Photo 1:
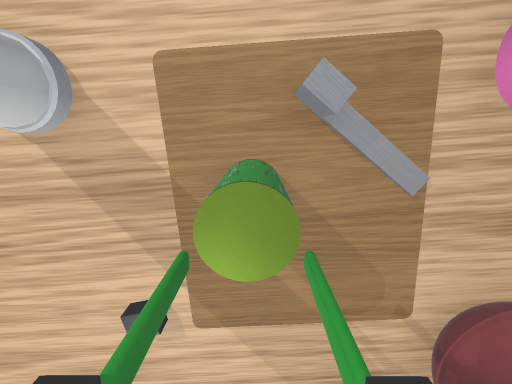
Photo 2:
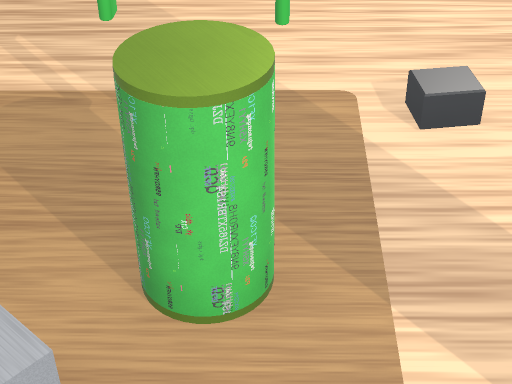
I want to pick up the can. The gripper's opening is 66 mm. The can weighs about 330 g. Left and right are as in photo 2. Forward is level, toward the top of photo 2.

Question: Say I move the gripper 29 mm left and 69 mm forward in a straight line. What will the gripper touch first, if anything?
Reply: Nothing
